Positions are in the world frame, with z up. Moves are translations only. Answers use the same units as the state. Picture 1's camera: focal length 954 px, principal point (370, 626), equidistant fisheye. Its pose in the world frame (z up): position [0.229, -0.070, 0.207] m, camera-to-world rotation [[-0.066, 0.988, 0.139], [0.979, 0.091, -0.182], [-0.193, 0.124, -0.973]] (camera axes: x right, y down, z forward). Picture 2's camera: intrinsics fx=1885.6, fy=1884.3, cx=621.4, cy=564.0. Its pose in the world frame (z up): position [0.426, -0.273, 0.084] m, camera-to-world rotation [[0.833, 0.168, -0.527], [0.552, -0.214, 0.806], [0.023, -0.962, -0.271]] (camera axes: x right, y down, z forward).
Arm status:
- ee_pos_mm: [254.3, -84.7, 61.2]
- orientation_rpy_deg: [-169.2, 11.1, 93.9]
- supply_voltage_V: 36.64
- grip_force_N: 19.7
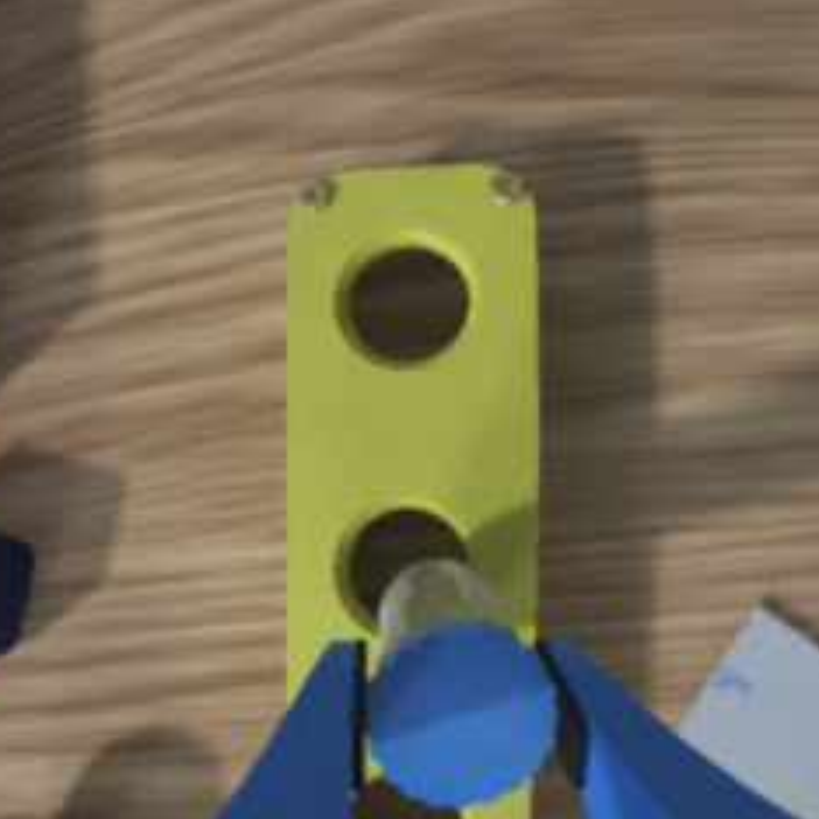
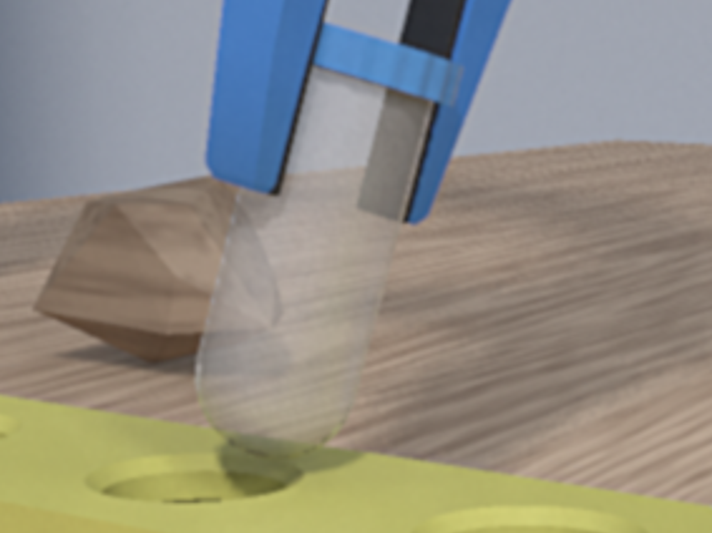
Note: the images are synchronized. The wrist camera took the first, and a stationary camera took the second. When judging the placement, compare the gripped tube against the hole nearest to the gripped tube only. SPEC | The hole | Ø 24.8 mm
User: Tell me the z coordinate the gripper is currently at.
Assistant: 61.2
